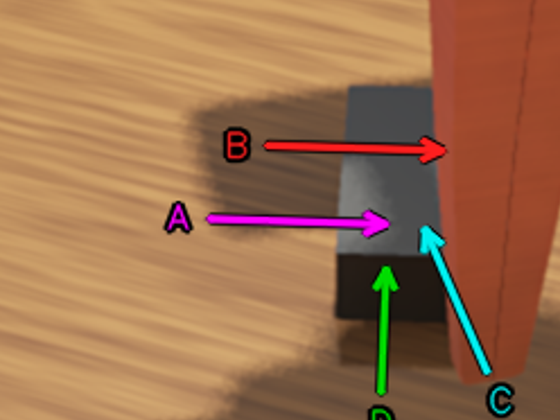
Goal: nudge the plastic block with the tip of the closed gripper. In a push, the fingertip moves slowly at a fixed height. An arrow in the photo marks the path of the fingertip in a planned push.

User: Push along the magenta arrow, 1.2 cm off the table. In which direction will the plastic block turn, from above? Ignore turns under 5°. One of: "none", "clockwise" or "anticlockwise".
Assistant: anticlockwise
